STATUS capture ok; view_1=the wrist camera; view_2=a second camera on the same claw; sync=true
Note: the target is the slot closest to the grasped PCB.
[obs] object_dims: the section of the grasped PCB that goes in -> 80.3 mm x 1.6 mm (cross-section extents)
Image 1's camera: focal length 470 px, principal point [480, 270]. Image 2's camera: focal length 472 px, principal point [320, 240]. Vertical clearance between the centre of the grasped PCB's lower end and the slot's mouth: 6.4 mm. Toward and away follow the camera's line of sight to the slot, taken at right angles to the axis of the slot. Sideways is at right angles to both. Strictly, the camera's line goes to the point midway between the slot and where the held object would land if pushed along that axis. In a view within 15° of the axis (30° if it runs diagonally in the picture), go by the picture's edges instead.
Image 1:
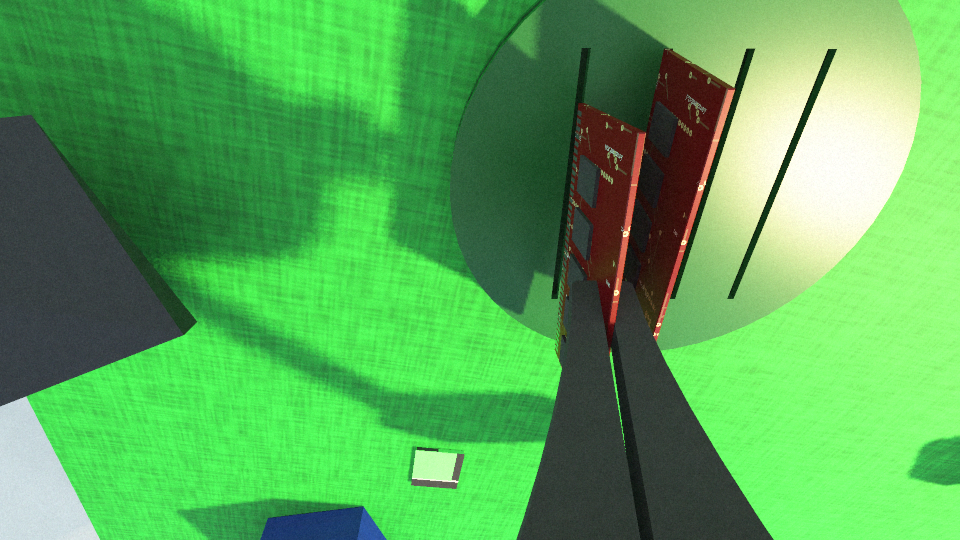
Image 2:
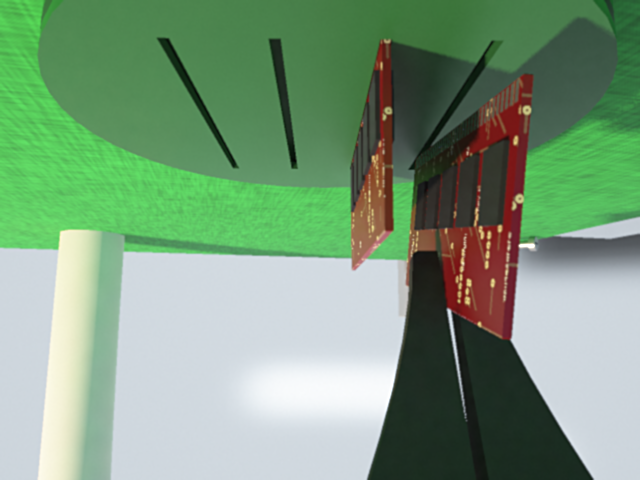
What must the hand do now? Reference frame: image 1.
Swing the grasped PCB's back end 7° left and 7° farther from the camera, pivoting on its leading end. Move the grasped PCB 4.3 mm right and 11.8 mm closer to the camera. Then slide it straight in.
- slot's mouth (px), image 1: [567, 194]
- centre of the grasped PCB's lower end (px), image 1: [567, 241]
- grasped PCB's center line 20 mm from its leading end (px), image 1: [586, 271]
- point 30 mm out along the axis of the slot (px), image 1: [586, 249]
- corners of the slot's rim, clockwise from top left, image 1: [581, 52], [590, 53], [558, 296], [551, 296]
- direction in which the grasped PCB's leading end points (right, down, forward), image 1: [-0.08, -0.45, 0.89]
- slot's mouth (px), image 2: [440, 125]
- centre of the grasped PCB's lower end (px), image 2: [453, 130]
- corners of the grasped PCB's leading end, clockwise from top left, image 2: [416, 157], [518, 76], [528, 77], [421, 157]
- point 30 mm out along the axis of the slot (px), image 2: [444, 235]
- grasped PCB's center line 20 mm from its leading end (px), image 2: [447, 213]
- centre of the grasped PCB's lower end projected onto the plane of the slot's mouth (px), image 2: [452, 105]
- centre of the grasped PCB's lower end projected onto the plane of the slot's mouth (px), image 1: [564, 230]
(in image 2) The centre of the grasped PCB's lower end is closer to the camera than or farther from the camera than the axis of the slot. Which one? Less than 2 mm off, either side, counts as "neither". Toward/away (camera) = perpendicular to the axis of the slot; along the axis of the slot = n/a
closer
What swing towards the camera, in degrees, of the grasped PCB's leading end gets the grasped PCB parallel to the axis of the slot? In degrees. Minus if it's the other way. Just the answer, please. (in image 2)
-7
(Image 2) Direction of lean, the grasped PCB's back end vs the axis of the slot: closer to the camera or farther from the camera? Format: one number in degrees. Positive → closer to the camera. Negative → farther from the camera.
-7
